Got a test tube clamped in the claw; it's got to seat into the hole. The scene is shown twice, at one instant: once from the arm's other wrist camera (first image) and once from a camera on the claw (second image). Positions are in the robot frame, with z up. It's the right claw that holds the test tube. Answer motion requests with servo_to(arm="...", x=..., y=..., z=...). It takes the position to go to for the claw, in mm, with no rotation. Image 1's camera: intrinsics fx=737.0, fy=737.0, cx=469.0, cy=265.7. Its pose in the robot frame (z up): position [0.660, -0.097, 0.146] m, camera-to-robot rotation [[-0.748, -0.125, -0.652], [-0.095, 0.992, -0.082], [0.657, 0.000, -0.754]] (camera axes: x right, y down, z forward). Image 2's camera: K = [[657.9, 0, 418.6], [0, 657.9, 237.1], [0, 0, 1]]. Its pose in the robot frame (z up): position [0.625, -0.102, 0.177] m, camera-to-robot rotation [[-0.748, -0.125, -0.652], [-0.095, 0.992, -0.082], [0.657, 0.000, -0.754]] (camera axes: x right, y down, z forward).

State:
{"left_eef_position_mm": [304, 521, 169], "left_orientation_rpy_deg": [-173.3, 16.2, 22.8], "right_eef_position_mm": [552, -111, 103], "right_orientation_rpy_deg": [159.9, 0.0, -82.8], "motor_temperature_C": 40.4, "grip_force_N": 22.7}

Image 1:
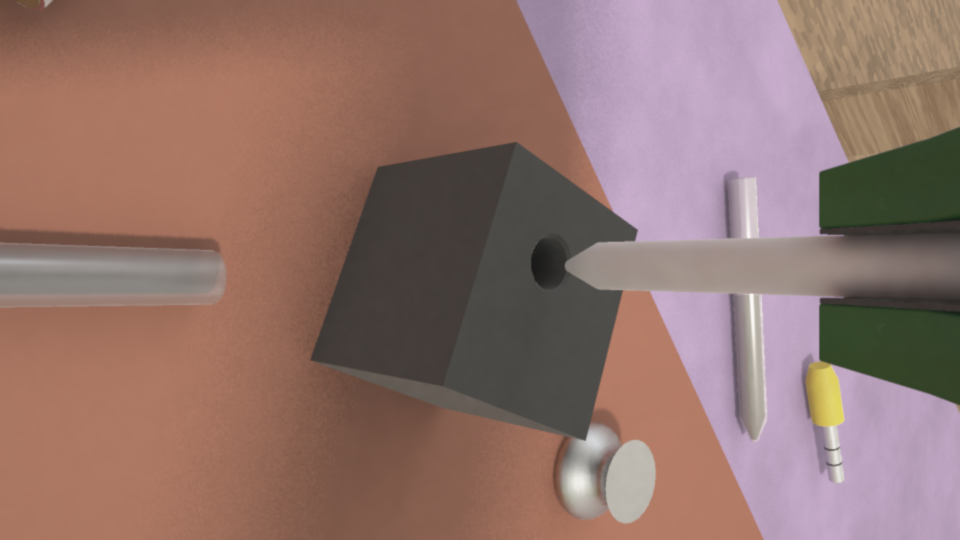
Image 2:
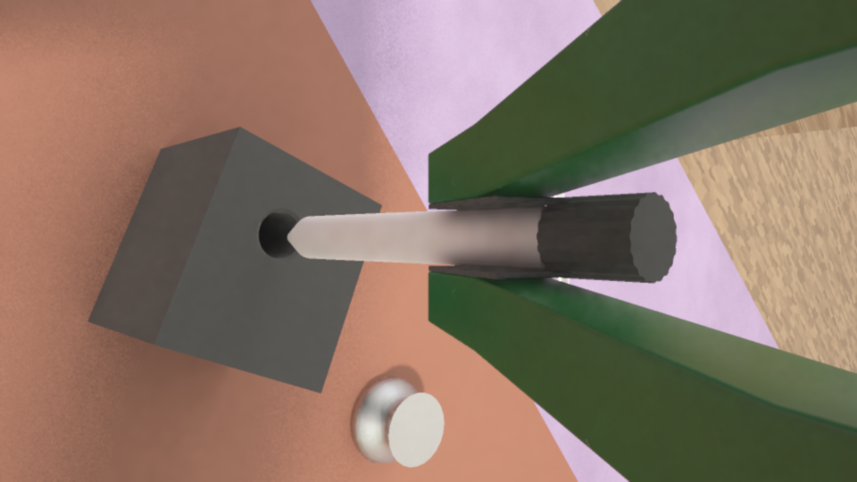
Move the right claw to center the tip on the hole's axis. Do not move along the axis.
servo_to(arm="right", x=552, y=-111, z=103)
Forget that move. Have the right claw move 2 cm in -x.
servo_to(arm="right", x=532, y=-111, z=103)
